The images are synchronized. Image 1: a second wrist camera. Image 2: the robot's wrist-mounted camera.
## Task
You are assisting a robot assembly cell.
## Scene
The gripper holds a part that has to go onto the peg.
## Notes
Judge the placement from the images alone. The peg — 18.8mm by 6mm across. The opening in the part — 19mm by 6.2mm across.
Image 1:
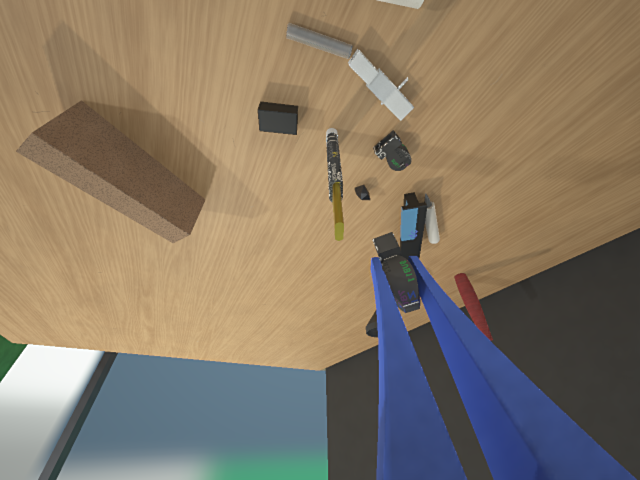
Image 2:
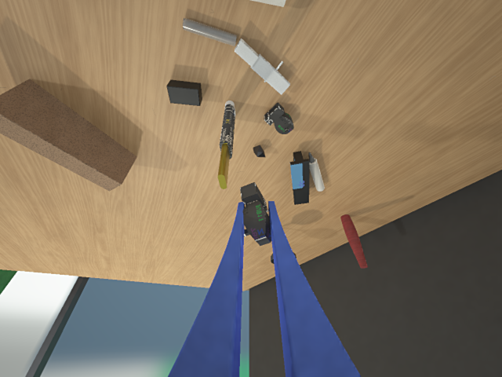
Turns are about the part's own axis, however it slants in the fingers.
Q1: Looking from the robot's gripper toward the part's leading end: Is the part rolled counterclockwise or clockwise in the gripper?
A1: counterclockwise
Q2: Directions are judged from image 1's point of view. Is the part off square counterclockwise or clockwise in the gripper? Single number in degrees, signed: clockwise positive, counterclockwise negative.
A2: -20
